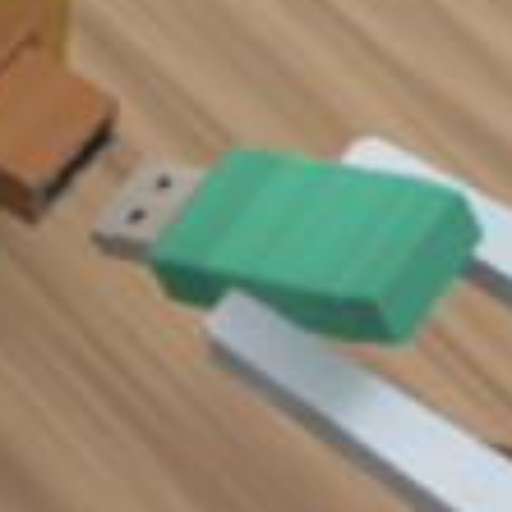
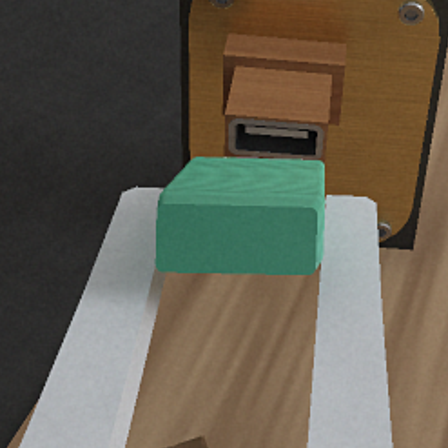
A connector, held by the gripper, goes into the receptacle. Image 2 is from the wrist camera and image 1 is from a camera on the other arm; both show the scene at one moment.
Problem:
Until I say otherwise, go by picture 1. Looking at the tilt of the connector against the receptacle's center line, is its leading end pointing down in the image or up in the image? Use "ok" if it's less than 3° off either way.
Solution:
down
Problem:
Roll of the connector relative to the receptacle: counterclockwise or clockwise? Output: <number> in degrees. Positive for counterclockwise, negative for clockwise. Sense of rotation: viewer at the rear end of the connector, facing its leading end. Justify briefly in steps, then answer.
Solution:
Across its leading end, its midline runs from (92, 242) to (151, 170)
Matched to the receptacle, that would run from (91, 240) to (152, 171)
So it's rolled about 3° counterclockwise
=> 3
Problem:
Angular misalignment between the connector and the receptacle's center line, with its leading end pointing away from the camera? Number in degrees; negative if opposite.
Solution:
28
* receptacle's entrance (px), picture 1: (76, 164)
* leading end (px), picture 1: (122, 206)
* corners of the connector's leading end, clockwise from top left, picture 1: (143, 156), (159, 183), (100, 256), (84, 229)
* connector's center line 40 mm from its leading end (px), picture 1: (397, 261)
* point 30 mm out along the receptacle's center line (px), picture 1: (291, 299)
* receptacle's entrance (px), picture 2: (275, 140)
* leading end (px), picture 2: (262, 172)
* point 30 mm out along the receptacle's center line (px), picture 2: (254, 283)
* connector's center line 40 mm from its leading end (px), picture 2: (240, 230)
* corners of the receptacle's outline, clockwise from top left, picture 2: (235, 123), (317, 130), (315, 156), (234, 149)
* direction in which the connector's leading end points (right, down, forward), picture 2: [-0.06, -0.06, 1.00]
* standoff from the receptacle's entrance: 7.5 mm
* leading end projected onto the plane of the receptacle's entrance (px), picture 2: (267, 141)
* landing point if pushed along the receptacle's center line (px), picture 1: (69, 172)
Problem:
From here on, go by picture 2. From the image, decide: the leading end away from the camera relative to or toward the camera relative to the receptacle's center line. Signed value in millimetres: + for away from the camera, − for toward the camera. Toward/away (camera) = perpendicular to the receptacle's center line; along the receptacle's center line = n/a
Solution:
0.5
